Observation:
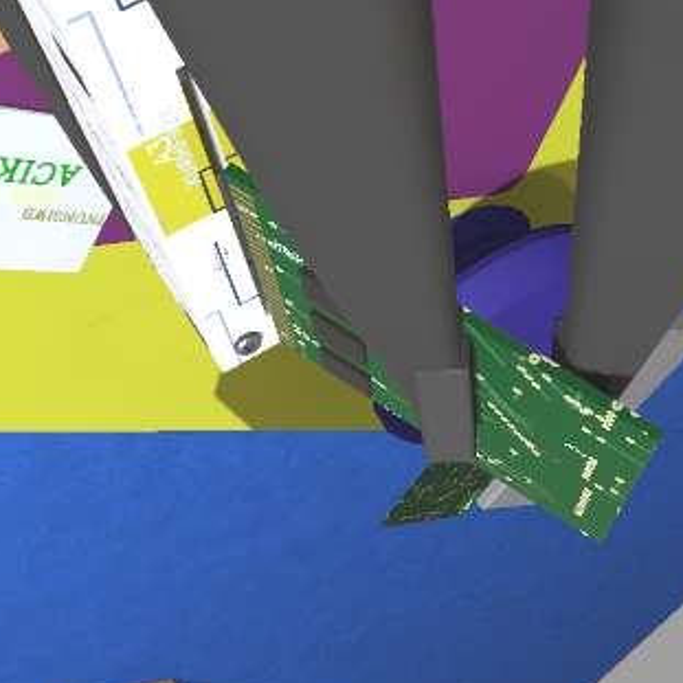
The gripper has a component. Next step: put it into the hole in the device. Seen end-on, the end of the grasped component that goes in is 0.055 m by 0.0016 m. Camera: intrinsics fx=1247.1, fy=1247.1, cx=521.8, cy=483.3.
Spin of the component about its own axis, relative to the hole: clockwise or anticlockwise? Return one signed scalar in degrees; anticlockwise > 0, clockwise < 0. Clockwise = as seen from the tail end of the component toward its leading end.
+4
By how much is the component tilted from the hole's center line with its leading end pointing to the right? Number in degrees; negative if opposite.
-22
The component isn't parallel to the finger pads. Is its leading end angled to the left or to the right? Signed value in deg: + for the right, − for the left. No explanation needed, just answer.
-57
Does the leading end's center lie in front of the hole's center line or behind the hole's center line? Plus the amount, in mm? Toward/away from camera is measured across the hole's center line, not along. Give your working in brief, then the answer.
Leading end at (257, 263), hole at (233, 207)
Gap along the axis ≈ 6.2 mm
Pushed straight in, it lands at (237, 234)
Its miss has a component of 24.5 px away from the viewer
Scale that way ≈ 4.45 px/mm
Offset = 24.5 / 4.45 = 5.5 mm
=> 5.5 mm behind
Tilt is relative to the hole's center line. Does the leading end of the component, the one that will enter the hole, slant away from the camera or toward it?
toward
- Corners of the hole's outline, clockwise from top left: (175, 71), (191, 63), (277, 309), (265, 316)
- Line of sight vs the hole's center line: 52 degrees
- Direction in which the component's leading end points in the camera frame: [-0.84, -0.53, 0.09]
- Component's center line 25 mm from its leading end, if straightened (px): (345, 391)
